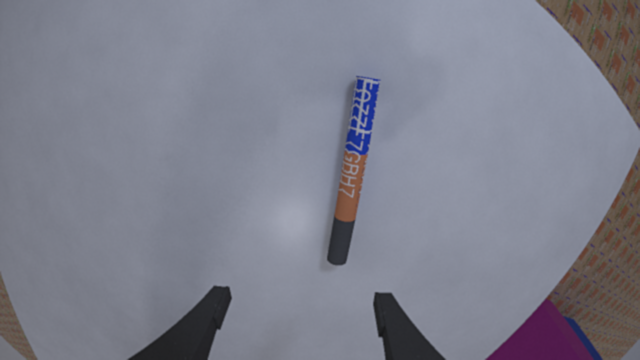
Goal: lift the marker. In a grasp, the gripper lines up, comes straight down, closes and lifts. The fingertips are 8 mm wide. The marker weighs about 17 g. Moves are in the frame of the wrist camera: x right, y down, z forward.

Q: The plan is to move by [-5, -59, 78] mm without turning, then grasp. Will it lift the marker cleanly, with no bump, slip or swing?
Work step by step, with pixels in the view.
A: Open fingertips: [253, 174] and [348, 176]
Their height above the table: 4 mm
Way in: a finger hits the marker at [352, 186].
Answer: No

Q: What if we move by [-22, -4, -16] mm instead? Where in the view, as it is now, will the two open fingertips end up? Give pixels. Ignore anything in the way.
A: [176, 292] and [328, 306]

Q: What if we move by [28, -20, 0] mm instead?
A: [287, 255] and [432, 255]

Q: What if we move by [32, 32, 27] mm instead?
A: [300, 327] and [414, 325]

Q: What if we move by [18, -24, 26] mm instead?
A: [274, 236] and [399, 238]

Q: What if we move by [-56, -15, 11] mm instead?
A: [145, 251] and [260, 262]

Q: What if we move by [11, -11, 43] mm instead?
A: [267, 251] and [379, 253]

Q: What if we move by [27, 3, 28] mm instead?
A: [291, 281] and [410, 281]

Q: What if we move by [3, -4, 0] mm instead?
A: [236, 284] and [380, 289]
